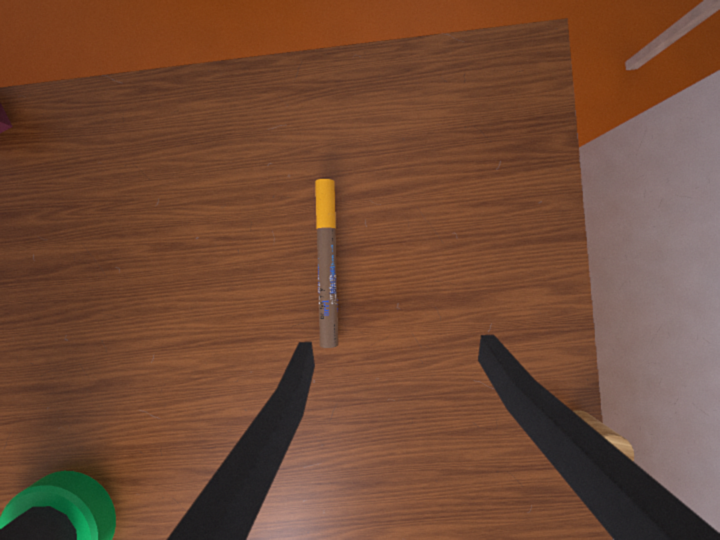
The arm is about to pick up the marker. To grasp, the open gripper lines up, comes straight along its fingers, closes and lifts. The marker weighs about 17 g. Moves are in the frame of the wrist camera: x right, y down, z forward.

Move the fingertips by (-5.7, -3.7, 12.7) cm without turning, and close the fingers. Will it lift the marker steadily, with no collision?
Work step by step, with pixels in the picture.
Open fingertips: (271, 266) and (348, 263)
Their height above the table: 0.6 cm
Way in: clear.
The fingers overlap it by 1.2 cm from their tips.
Width at the pads: 1.5 cm
Once gripped, the pads press on it head-on.
Weight: about 17 g
Center of mass: (327, 263)
The pads can hold that.
Answer: Yes.
